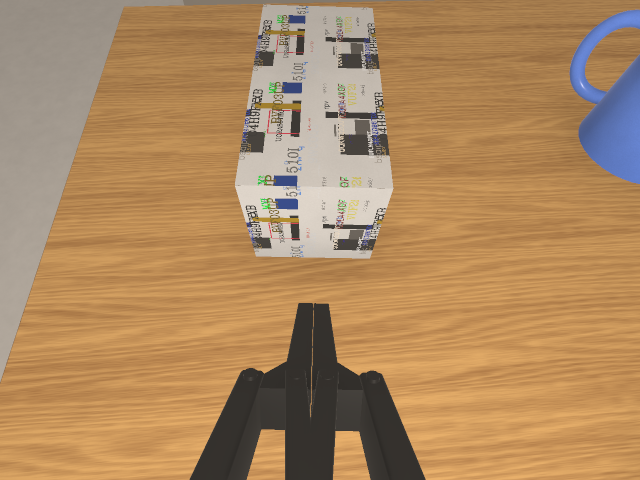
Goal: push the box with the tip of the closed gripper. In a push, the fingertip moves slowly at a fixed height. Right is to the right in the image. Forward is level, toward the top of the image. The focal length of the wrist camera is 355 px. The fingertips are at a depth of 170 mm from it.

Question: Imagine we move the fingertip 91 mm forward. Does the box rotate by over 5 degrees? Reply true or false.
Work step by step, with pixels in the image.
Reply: The push goes from [313, 319] to [314, 171].
In the image, it goes mostly up.
The center of mass is at [315, 129].
The push's line passes through the center of mass.
Pushing up, through the center of mass, slides it with almost no turn.
Answer: false

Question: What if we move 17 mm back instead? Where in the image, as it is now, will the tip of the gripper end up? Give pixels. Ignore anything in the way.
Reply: [313, 354]

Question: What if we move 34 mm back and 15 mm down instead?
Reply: [312, 399]

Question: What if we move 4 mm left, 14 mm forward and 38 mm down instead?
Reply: [307, 314]
